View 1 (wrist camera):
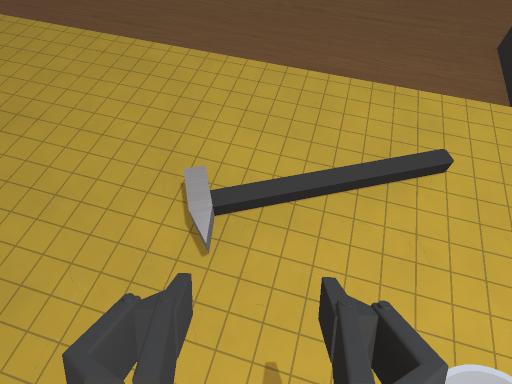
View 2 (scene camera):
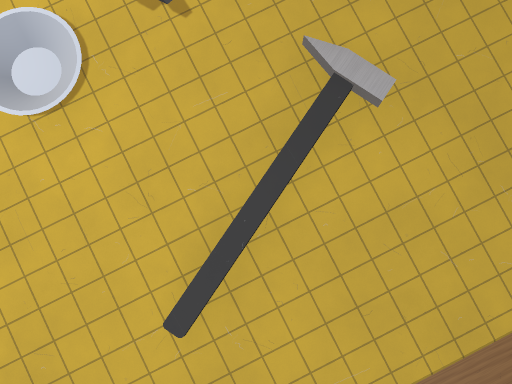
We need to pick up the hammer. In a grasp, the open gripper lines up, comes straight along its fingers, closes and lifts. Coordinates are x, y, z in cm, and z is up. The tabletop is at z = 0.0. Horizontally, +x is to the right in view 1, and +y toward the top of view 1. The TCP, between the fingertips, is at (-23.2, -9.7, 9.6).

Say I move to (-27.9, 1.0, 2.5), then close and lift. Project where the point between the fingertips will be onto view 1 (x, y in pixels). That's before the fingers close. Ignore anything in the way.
(201, 195)

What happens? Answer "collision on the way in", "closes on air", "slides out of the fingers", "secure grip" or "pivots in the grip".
secure grip
